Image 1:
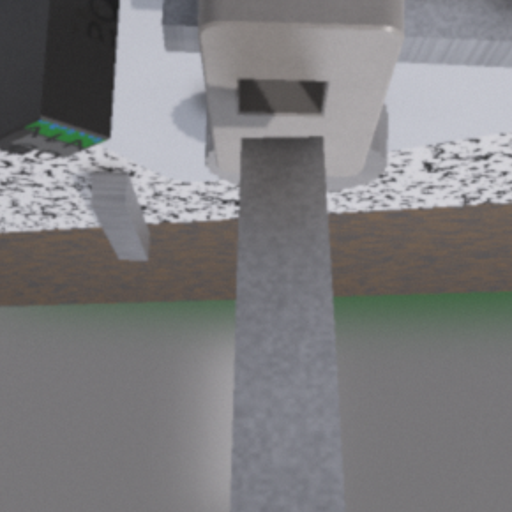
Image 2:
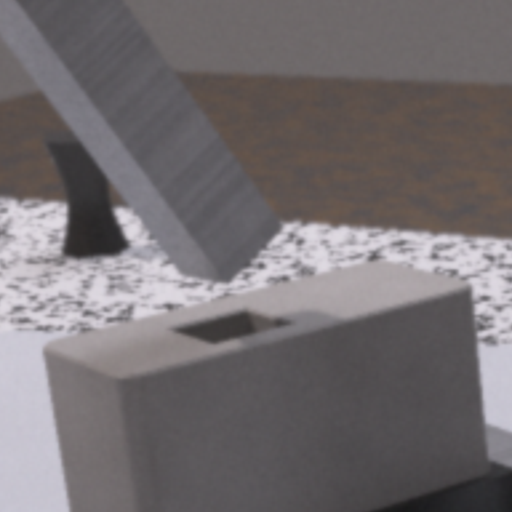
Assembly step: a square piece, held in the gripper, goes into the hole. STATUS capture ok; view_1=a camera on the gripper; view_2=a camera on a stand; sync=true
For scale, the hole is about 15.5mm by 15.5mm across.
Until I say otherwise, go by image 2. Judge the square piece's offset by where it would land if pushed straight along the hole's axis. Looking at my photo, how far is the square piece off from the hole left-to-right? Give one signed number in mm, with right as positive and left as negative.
+2 mm
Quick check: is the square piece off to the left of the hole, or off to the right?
It's off to the right.
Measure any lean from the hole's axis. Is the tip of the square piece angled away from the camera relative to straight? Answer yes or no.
yes
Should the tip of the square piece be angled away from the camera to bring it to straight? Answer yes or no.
no
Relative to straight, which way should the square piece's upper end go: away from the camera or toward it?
Its upper end should go away from the camera.
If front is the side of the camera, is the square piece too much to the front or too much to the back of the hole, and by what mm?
Too much to the back, 2 mm.
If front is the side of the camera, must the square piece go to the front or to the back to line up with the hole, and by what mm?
To the front, 2 mm.
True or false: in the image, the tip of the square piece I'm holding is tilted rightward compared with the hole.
True
